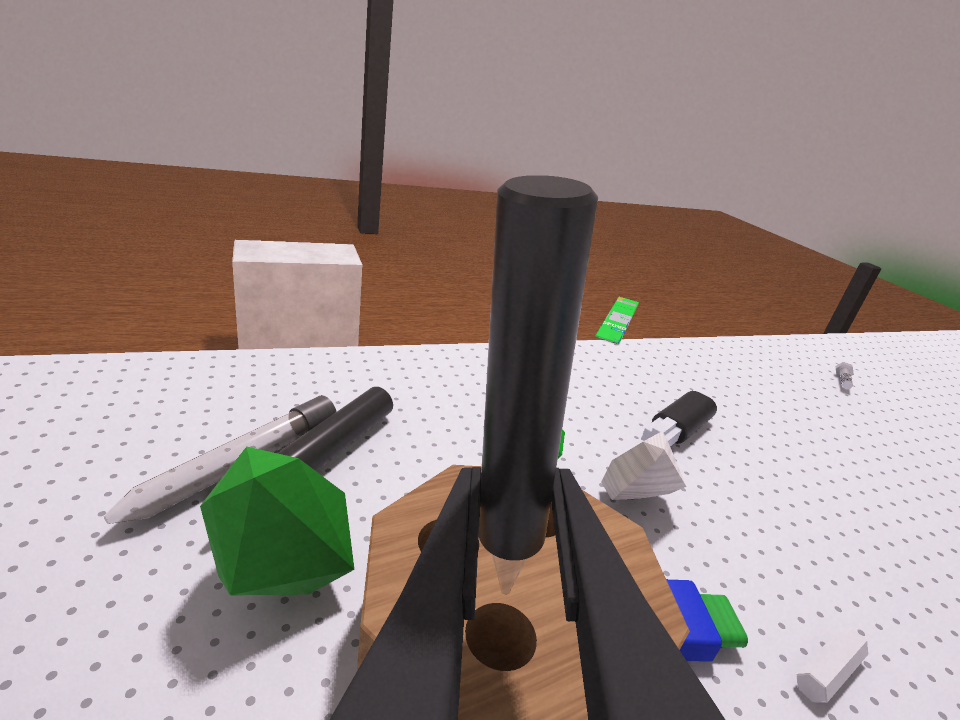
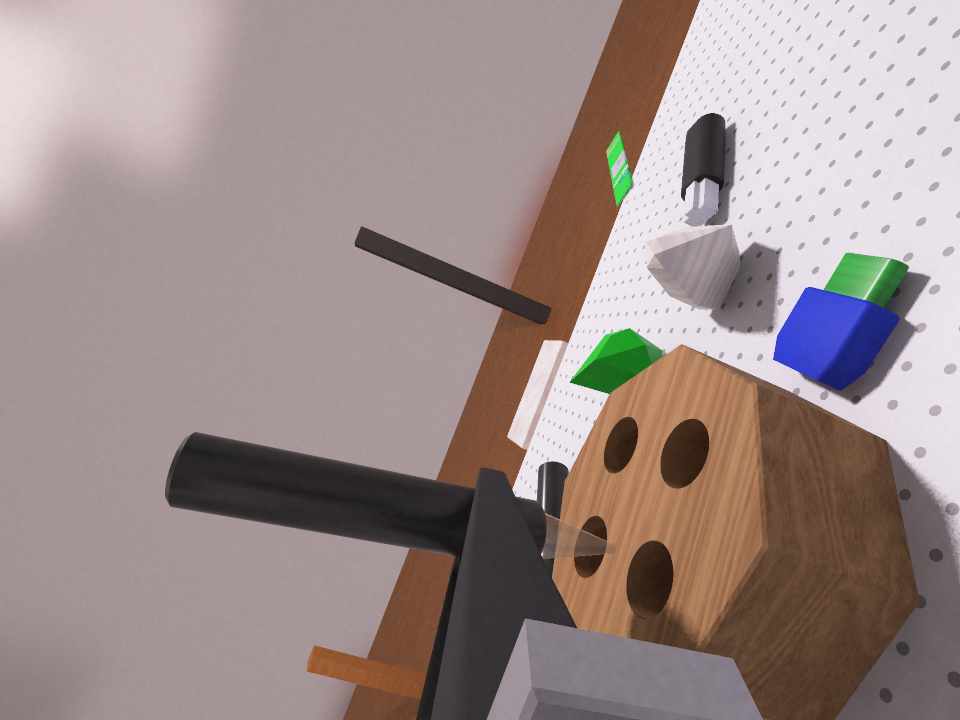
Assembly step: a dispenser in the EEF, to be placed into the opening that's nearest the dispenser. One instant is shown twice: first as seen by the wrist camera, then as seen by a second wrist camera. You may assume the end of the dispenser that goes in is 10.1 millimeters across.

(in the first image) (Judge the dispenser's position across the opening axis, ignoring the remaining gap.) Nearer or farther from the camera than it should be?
farther
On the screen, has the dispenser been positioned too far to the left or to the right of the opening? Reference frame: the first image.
It has been positioned too far to the left.
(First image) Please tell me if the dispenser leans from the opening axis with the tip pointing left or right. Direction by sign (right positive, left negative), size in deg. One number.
+5.6
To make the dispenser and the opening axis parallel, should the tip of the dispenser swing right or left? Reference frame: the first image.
left
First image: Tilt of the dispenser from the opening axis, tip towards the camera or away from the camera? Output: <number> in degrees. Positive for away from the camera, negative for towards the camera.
+4.4
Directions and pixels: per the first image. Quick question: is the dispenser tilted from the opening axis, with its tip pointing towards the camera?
no
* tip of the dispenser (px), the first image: [505, 590]
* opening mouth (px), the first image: [501, 635]
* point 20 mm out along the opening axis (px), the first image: [518, 574]
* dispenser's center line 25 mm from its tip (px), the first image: [513, 513]
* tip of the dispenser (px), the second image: [613, 548]
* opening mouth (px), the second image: [648, 578]
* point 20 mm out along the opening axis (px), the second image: [565, 551]
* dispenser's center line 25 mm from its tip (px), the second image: [506, 529]
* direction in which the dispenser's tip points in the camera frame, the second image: [0.95, 0.24, 0.21]
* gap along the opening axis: 6.6 mm
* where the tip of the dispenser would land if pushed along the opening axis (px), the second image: [638, 557]
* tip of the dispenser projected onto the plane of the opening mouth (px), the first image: [500, 609]
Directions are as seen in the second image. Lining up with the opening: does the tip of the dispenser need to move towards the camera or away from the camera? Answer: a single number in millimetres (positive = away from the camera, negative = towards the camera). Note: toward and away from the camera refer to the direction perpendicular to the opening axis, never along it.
-5.3
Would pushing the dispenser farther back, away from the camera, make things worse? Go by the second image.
Yes
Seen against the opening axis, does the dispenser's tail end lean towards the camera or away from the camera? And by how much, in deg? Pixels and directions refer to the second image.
1.3° away
